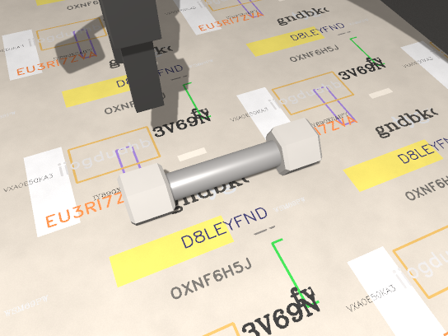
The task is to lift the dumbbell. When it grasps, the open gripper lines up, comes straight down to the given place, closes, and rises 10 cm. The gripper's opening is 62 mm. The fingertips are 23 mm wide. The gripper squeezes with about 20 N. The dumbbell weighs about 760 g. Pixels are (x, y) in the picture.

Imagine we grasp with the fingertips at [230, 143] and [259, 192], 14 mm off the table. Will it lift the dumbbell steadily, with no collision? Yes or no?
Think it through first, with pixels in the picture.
Way in: clear.
The fingers overlap it by 19 mm from their tips.
Width at the pads: 23 mm
Once gripped, the pads press on it head-on.
Weight: about 760 g
Center of mass: [223, 169], 20 mm horizontally from the middle of where it's gripped
The pads can hold that.
Answer: Yes
